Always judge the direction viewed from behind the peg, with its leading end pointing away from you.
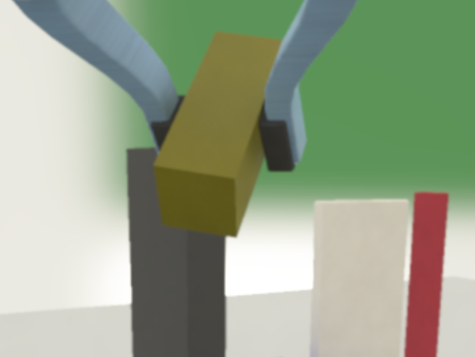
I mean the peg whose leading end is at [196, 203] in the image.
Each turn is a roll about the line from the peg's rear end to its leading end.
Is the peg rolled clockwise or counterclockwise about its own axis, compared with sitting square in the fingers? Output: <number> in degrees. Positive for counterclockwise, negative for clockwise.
10.5

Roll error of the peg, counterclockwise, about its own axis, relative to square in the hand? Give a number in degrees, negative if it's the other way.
10.5
